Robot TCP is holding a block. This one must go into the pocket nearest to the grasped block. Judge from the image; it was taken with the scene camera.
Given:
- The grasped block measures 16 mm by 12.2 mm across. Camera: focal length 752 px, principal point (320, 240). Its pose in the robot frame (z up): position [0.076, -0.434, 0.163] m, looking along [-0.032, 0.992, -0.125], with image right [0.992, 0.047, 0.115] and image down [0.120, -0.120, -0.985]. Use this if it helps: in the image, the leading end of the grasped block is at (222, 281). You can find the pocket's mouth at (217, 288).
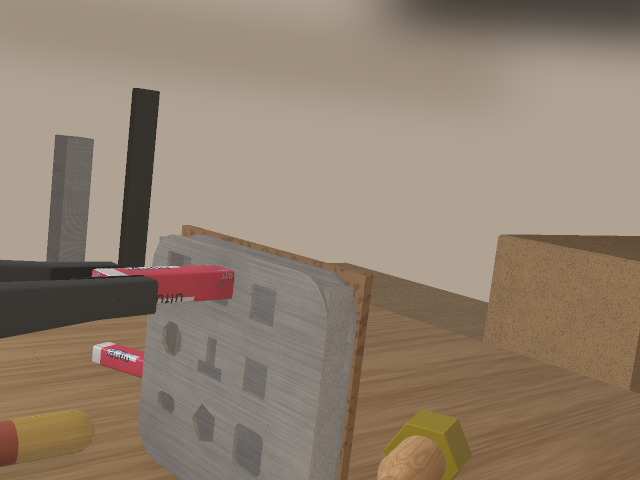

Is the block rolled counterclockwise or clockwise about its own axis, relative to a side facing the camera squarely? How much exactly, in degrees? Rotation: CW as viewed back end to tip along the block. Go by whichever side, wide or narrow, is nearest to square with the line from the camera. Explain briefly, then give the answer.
Across its tip, its midline runs from (221, 295) to (224, 267)
Square to the camera, that would run from (223, 295) to (222, 267)
So it's rolled about 14° clockwise
Answer: 14° clockwise

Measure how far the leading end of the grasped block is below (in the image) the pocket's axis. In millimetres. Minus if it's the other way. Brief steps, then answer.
Tip at (222, 281), pocket at (217, 288)
Gap along the axis ≈ 0.1 mm
Pushed straight in, it lands at (222, 281)
Its miss has a component of 6.6 px up in the image
Scale that way ≈ 2.31 px/mm
Offset = 6.6 / 2.31 = 2.9 mm
Answer: -2.9

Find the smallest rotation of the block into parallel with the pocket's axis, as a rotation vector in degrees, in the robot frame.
[0, 0, 0]

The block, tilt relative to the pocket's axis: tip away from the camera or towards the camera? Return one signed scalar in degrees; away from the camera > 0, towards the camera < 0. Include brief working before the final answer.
Tip at (222, 281)
30 mm back along its center line: (162, 284)
If it were straight, that would be at (162, 284)
The difference has a component of 0.0 px towards the camera
At about 1.36 px/mm, that's 0.0 / 1.36 = 0.0 mm
Its back end leans asin(0.0 / 30) = 0° that way
Answer: 0

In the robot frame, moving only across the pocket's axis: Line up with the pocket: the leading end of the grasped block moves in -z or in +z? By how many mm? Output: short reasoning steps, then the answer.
Move down in the image ≈ 2.9 mm, along [0.18, -0.17, -0.97]
Move away from the camera ≈ 4.2 mm, along [-0.70, 0.67, -0.25]
z: 2.9 × -0.97 + 4.2 × -0.25 = -3.9 mm
Answer: 3.9 mm -z

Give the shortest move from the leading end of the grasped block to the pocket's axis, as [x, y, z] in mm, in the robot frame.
[-2.5, 2.3, -3.8]

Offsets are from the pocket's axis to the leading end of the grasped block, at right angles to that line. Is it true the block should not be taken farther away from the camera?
No
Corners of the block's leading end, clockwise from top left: (213, 264), (235, 271), (232, 299), (210, 291)
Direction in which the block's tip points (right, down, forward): [0.72, 0.00, 0.70]
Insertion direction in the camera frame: [0.72, 0.00, 0.70]
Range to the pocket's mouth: 33.2 cm
